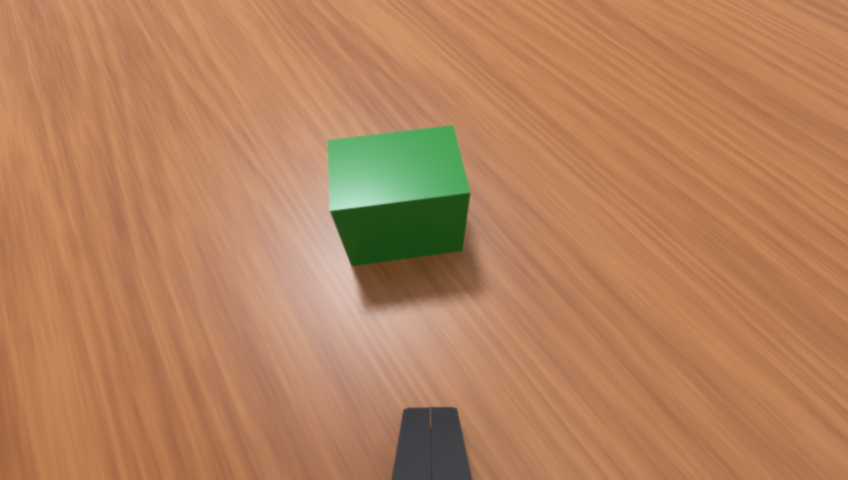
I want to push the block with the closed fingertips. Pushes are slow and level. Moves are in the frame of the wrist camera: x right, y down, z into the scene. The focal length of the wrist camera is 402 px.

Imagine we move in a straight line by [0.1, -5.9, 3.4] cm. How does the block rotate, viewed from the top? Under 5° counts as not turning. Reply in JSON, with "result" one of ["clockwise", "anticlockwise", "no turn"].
{"result": "anticlockwise"}

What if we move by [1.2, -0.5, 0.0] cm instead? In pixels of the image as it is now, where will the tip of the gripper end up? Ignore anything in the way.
[477, 395]

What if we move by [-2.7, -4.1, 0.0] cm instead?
[328, 258]

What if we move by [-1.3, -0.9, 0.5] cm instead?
[381, 371]
